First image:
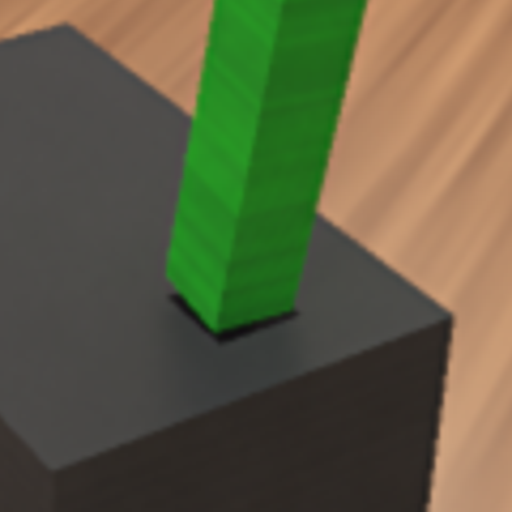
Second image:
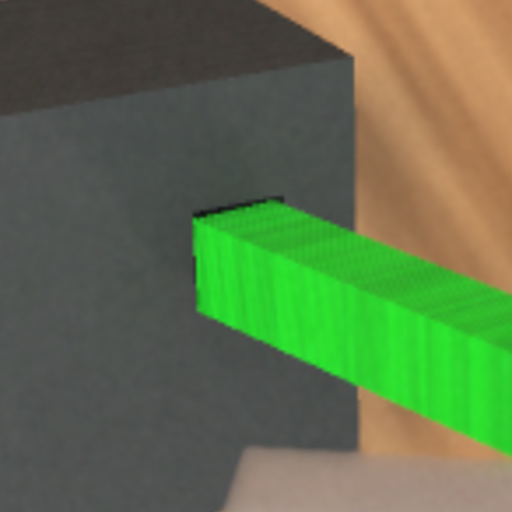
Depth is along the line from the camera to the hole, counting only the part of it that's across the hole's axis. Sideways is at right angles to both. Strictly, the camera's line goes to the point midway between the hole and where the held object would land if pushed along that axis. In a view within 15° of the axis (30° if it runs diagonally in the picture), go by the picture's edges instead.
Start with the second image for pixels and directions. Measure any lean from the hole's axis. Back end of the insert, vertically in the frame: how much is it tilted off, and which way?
8°, up

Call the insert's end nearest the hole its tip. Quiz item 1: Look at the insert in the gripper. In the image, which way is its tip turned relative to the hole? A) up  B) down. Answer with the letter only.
B

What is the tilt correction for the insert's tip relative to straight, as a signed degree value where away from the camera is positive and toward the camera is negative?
+3°

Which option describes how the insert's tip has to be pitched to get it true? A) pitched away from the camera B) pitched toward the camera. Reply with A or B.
A
